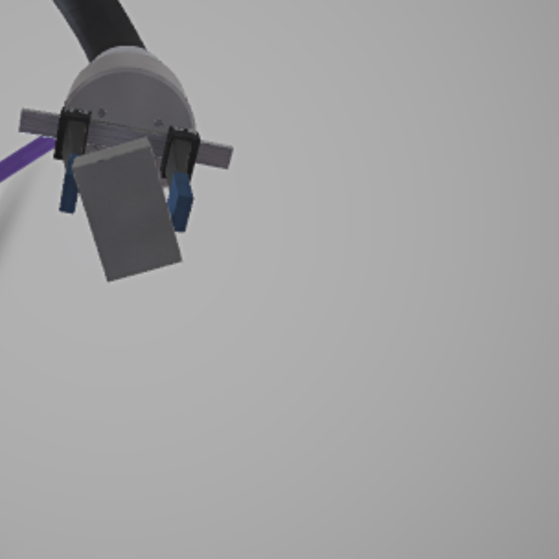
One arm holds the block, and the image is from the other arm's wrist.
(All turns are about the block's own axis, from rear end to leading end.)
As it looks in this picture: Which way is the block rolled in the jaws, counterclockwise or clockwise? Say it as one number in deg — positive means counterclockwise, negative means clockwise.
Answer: 27

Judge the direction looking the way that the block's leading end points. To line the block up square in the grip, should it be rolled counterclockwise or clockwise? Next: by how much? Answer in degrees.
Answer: 27 degrees counterclockwise
